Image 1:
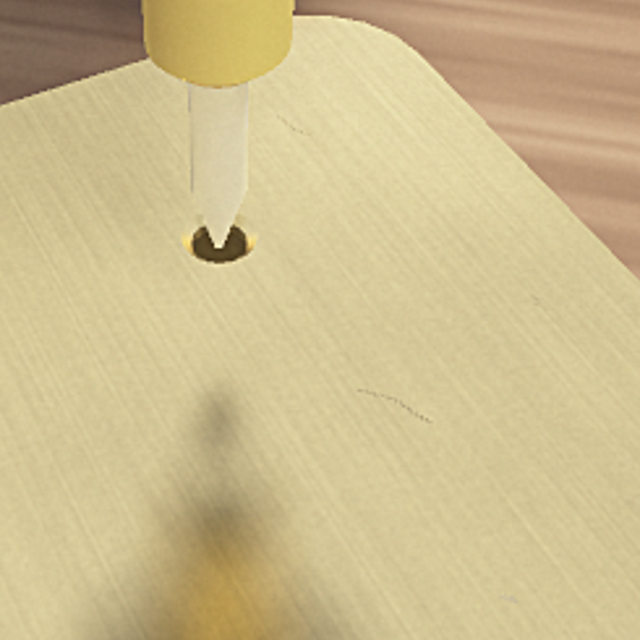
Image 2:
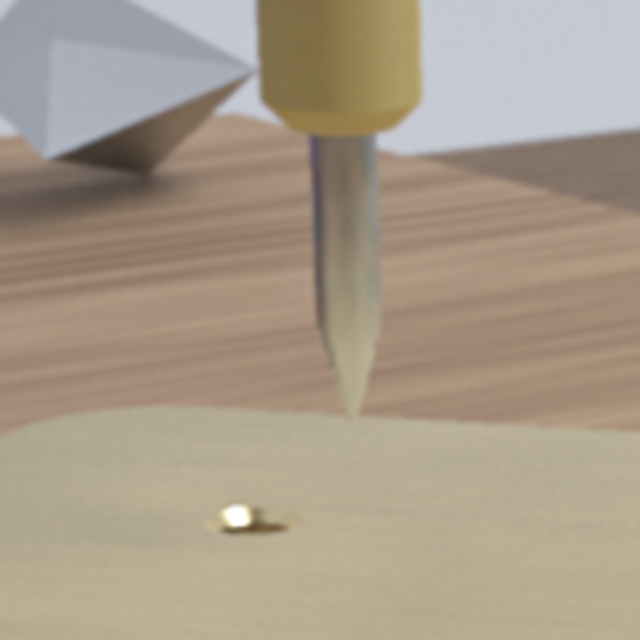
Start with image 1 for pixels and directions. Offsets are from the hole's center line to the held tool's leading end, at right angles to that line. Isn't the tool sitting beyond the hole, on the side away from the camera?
No

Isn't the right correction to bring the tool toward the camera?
No

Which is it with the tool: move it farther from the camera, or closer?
Move it farther from the camera, 11.5 mm.
